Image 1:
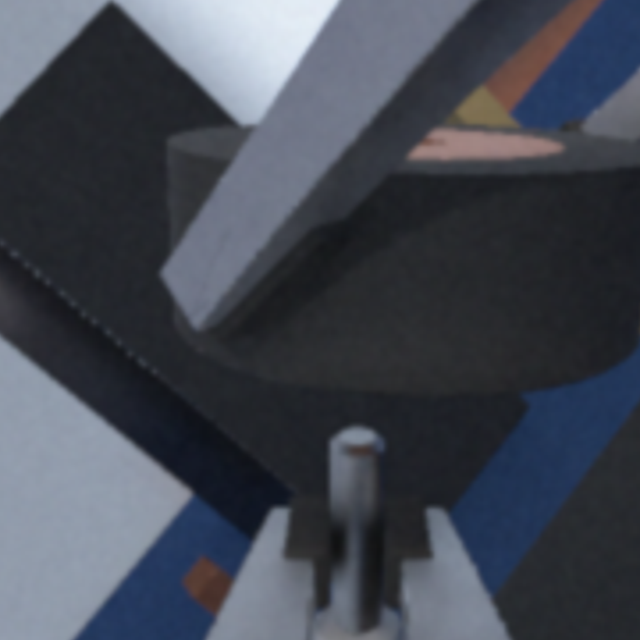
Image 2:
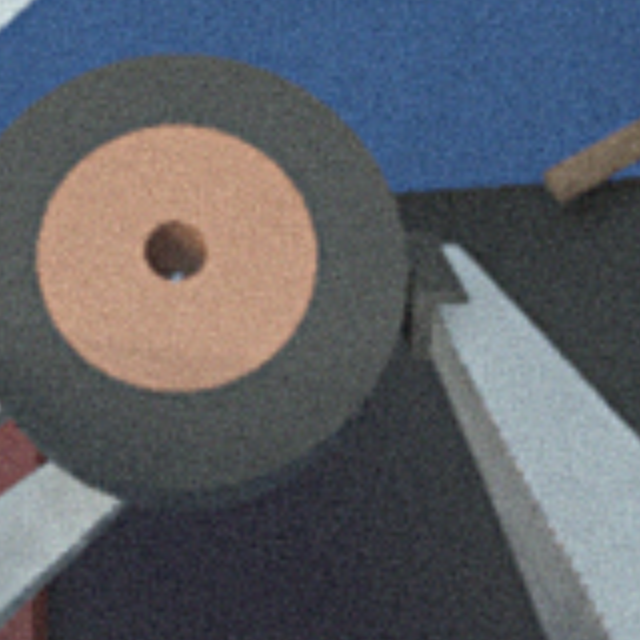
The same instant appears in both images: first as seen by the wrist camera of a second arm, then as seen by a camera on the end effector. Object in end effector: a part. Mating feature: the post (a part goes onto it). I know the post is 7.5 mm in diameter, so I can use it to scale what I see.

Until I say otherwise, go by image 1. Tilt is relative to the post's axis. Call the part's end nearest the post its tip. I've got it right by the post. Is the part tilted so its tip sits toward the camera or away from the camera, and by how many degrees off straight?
Tip toward the camera, 2°

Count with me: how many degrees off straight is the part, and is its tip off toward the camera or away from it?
2 degrees, toward the camera.

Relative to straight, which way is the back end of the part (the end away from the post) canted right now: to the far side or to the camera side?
Far side

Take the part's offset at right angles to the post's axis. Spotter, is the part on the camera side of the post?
Yes

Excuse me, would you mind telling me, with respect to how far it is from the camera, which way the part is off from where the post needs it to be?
Too near the camera

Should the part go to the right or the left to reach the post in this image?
The left

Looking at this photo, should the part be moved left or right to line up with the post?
It should be moved left.

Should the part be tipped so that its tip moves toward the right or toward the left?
Its tip should move toward the right.
